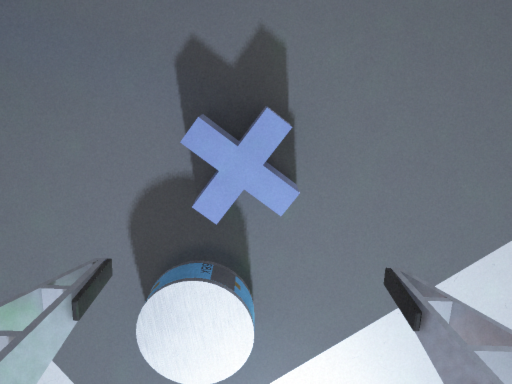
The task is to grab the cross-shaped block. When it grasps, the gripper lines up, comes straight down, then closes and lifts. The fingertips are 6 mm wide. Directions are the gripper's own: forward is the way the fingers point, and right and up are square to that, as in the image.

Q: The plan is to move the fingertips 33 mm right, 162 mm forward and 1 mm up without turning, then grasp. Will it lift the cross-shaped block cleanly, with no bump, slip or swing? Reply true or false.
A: false

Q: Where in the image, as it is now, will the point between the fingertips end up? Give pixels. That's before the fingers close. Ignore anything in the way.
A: (299, 173)

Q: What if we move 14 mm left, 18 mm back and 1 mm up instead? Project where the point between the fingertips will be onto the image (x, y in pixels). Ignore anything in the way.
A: (201, 291)

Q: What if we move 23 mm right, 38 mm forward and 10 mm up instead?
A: (305, 211)

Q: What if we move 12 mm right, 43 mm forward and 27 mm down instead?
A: (275, 285)

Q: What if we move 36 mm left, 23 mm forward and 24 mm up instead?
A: (156, 182)

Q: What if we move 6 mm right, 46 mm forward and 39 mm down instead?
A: (260, 305)

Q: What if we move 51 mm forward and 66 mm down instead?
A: (246, 349)

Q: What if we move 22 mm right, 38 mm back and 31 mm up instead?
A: (344, 224)
